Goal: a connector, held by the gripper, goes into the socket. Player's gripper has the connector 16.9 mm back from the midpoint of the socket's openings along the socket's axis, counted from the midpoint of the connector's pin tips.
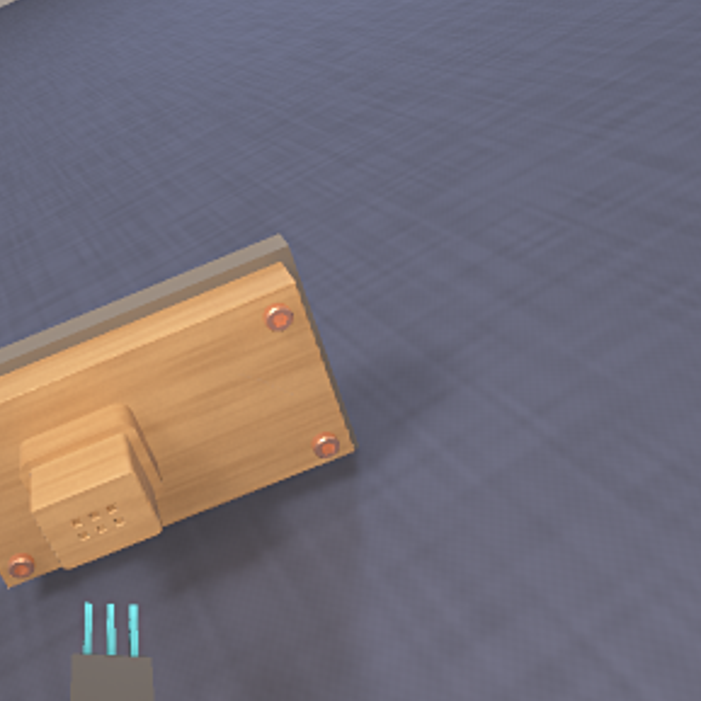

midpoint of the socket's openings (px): [97, 522]
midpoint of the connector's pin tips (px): [110, 614]
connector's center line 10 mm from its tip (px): [110, 684]
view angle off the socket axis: 49°
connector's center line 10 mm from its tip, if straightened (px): [119, 682]
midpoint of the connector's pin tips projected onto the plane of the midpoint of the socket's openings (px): [98, 522]

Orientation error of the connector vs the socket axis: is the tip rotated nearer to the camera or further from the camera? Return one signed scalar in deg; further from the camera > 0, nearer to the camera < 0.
-2

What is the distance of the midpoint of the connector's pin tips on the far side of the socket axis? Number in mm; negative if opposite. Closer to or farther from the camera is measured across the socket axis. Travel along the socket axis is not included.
0.0

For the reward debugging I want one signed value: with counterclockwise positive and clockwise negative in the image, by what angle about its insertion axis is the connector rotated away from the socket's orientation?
-24°

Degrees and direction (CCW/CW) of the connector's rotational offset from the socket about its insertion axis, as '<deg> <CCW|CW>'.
24 CW
